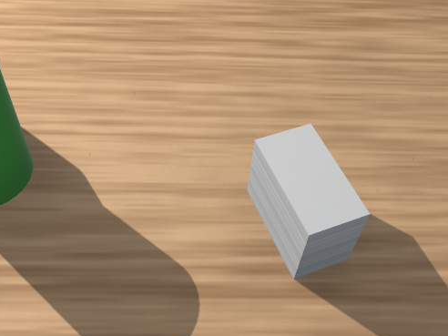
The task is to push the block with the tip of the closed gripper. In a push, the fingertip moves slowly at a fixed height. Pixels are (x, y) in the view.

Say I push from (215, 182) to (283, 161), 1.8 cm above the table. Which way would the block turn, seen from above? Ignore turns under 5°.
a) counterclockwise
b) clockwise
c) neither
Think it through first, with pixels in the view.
In the view, it goes mostly right.
The center of mass is at (302, 200). Projected to the push's height, it's at (301, 204).
The push's line passes above the center of mass.
Pushing right, above the center of mass, turns it clockwise.
Answer: b
